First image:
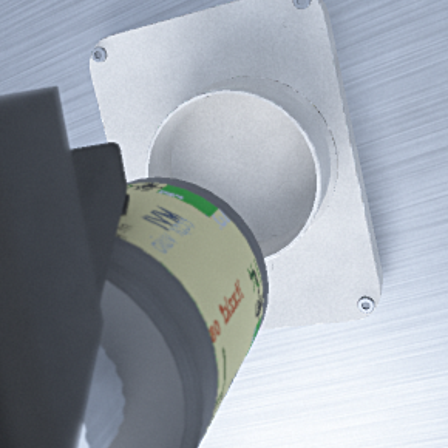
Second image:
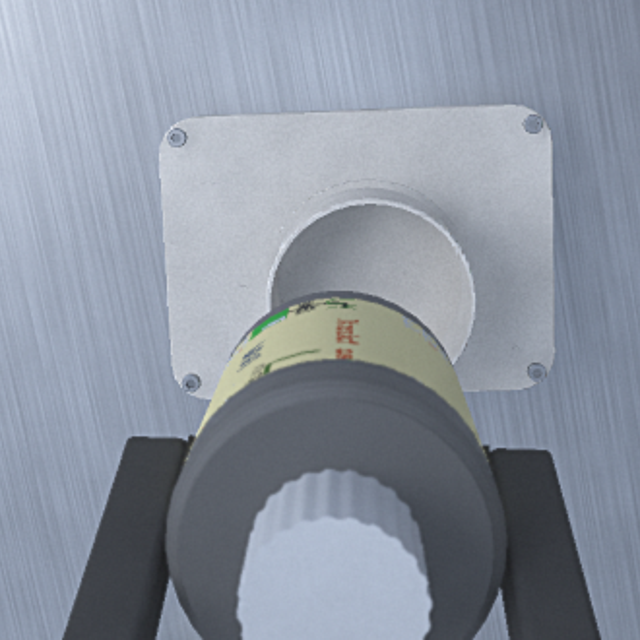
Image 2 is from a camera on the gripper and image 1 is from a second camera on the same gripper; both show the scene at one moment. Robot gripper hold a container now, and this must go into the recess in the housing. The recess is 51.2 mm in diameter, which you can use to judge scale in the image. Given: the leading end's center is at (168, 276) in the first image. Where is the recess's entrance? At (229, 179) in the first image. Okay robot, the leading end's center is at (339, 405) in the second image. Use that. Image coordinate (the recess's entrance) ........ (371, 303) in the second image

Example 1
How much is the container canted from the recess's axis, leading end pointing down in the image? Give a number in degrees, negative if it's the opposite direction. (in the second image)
0

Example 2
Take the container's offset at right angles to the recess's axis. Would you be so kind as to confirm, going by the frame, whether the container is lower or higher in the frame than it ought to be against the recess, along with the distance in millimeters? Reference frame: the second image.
Lower, 2.1 mm

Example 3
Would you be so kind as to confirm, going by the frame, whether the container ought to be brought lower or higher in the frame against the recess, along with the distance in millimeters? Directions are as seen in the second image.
Higher, 2.1 mm

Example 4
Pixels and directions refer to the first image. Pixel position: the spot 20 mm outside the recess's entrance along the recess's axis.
(210, 195)

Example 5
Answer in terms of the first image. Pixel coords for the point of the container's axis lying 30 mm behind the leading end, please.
(111, 333)

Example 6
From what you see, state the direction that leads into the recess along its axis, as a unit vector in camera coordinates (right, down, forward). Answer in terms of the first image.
[0.34, -0.19, 0.92]

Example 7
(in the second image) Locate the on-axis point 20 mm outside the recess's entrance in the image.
(373, 325)

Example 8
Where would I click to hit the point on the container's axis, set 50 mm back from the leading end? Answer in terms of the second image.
(335, 550)

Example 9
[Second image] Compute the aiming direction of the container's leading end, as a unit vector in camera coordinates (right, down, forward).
[0.02, -0.11, 0.99]

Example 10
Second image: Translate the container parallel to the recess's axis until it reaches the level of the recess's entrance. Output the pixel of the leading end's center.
(342, 311)

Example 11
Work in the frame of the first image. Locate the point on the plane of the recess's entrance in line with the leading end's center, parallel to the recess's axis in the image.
(240, 203)

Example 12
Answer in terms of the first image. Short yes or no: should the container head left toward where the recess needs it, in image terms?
Yes

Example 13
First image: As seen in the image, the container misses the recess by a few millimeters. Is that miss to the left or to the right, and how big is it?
To the right, 3.6 mm
